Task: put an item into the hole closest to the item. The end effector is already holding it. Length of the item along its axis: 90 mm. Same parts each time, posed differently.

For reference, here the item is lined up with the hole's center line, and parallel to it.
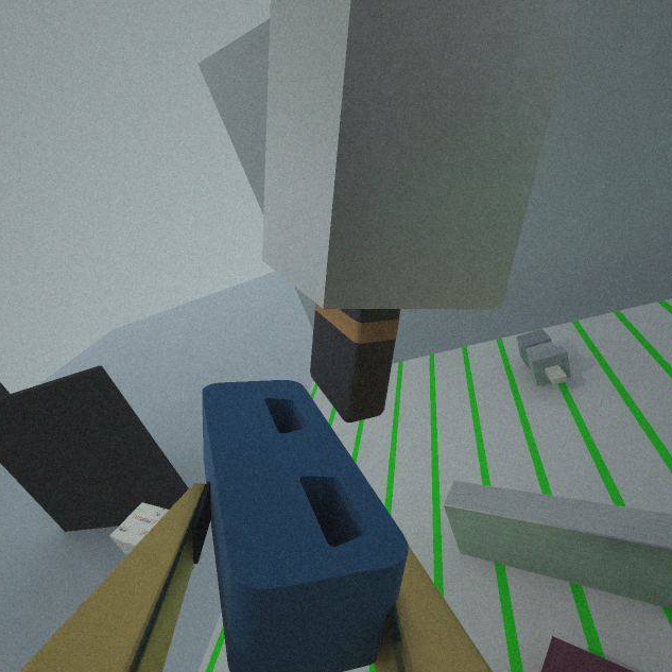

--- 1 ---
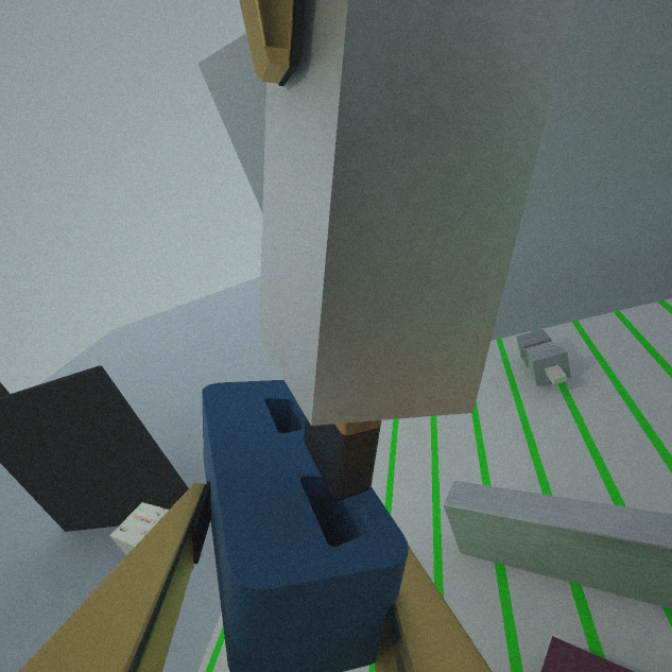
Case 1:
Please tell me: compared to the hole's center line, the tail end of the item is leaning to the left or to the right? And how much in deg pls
0 degrees
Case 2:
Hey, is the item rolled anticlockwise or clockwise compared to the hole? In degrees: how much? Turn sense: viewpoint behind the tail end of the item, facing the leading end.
0 degrees
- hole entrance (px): [332, 505]

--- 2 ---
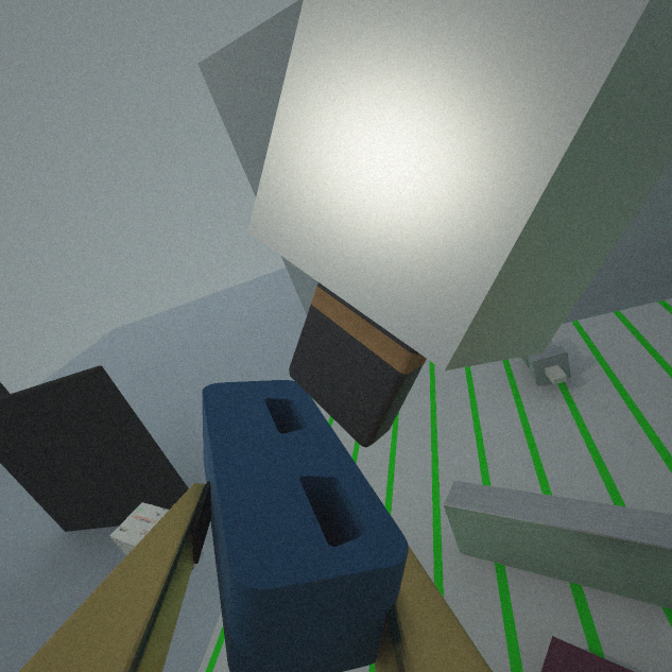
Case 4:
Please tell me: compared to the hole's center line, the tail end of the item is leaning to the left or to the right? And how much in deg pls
right, 14 degrees
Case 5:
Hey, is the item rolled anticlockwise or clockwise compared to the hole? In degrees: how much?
anticlockwise, 24 degrees
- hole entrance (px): [332, 505]

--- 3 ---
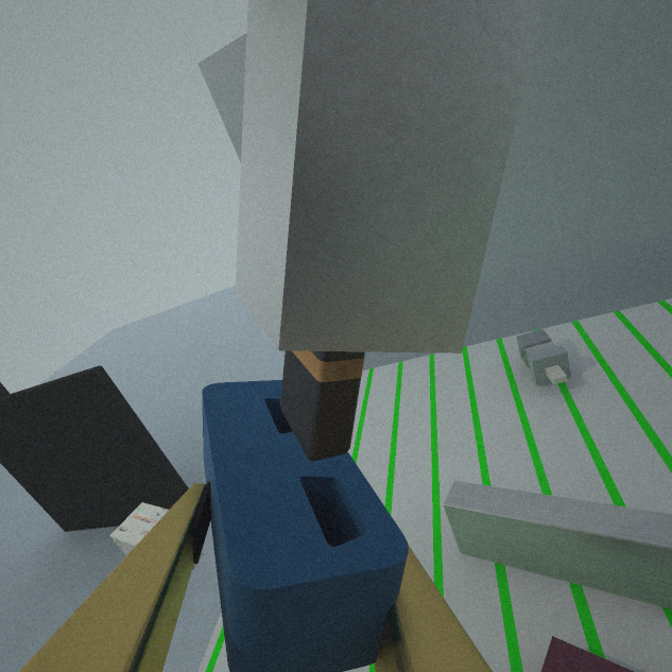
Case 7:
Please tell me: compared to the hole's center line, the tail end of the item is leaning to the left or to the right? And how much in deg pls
right, 1 degree
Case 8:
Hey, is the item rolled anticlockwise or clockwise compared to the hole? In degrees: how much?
0 degrees
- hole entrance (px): [332, 505]

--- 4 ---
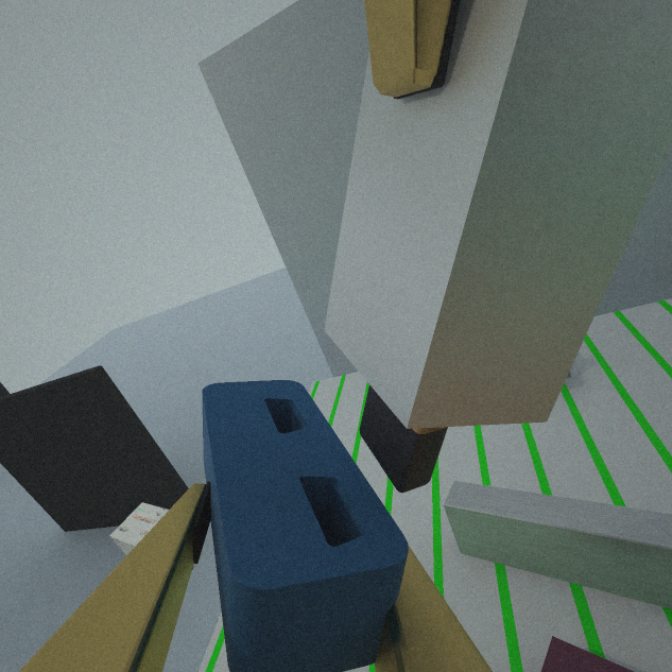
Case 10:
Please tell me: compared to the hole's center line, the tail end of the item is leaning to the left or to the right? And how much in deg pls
right, 4 degrees
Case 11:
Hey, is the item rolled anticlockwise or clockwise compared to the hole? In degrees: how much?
0 degrees
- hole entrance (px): [332, 505]

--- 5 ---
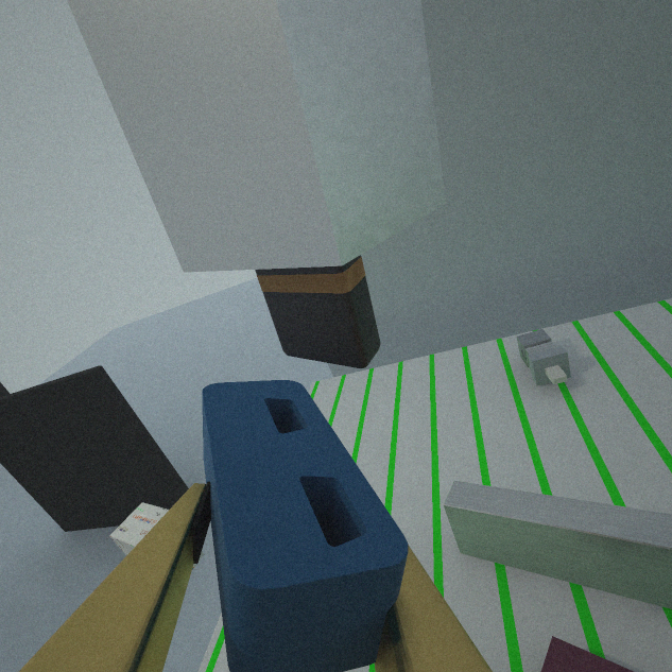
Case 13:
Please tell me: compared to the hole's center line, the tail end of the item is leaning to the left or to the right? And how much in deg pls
left, 20 degrees
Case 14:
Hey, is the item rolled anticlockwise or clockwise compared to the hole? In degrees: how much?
anticlockwise, 29 degrees
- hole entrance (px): [332, 505]
